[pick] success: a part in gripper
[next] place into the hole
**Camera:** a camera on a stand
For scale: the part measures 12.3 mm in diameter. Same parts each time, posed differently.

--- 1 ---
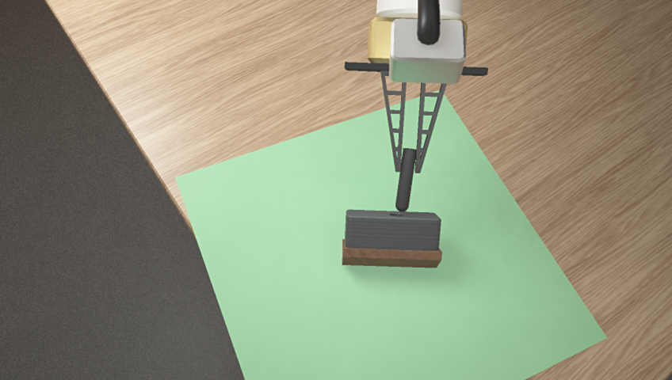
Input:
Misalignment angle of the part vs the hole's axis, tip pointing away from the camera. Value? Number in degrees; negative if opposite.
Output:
-2
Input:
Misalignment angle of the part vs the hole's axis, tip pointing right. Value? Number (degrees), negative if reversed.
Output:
-4
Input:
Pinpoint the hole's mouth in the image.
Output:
[396, 214]

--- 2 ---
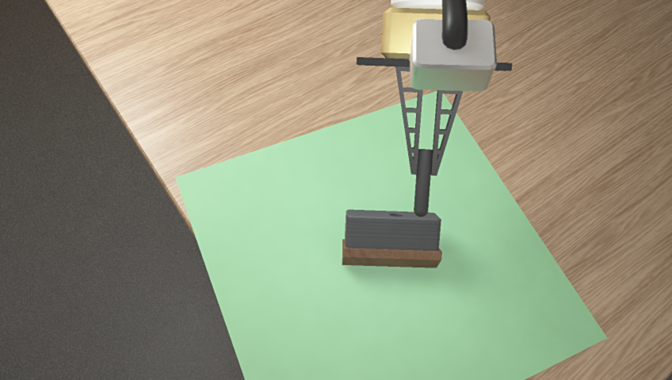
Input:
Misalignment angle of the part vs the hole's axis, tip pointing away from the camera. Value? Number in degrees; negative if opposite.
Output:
-3
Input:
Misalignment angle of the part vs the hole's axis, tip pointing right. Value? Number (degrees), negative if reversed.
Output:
0
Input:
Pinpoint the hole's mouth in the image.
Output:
[396, 214]

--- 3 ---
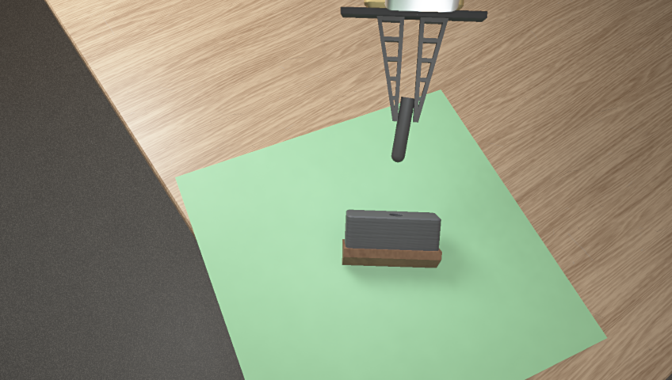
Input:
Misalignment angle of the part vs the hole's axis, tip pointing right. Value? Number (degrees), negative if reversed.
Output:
-6
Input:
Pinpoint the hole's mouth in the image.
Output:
[396, 214]
